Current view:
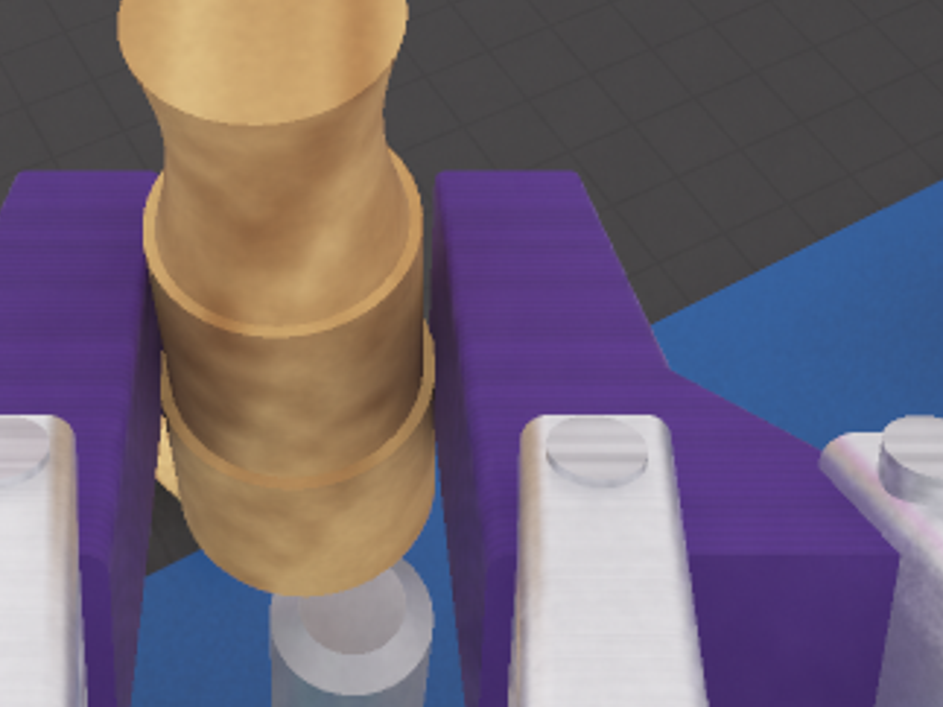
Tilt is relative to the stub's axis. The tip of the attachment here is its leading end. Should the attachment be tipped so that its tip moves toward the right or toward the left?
Its tip should move toward the left.

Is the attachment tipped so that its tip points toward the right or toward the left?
Its tip points toward the right.

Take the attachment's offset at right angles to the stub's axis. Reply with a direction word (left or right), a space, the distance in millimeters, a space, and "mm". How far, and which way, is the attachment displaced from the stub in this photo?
left 3 mm

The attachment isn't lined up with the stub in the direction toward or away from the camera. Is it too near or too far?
Too far
